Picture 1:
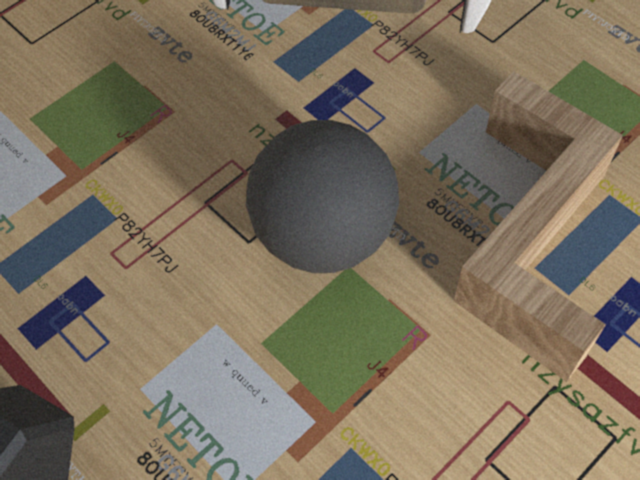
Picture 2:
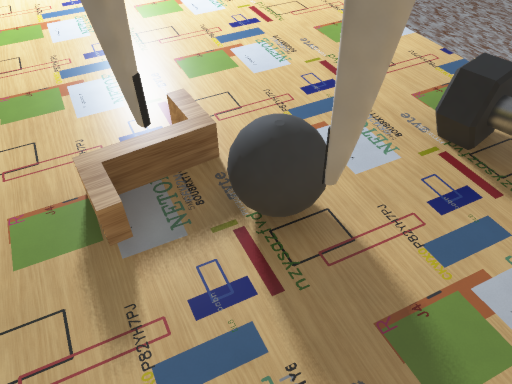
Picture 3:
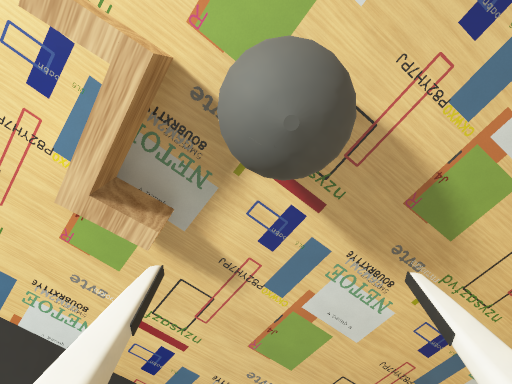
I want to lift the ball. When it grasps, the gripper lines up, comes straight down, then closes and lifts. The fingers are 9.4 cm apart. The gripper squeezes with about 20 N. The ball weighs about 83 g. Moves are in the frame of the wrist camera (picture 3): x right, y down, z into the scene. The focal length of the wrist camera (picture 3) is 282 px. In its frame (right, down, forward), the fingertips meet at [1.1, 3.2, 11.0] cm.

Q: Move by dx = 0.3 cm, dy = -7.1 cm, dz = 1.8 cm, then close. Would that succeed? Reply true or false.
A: true
